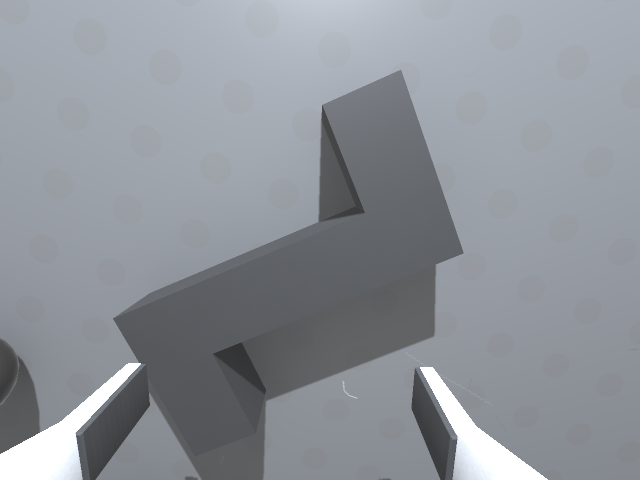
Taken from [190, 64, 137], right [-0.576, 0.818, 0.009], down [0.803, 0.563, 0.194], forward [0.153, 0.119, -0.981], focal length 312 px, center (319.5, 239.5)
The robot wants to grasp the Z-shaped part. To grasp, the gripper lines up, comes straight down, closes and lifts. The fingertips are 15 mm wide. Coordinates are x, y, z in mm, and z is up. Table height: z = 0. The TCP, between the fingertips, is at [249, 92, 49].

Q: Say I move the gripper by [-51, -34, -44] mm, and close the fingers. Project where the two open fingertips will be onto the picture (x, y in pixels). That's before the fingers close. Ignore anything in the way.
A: [192, 184] and [393, 188]

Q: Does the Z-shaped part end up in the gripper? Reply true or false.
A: false
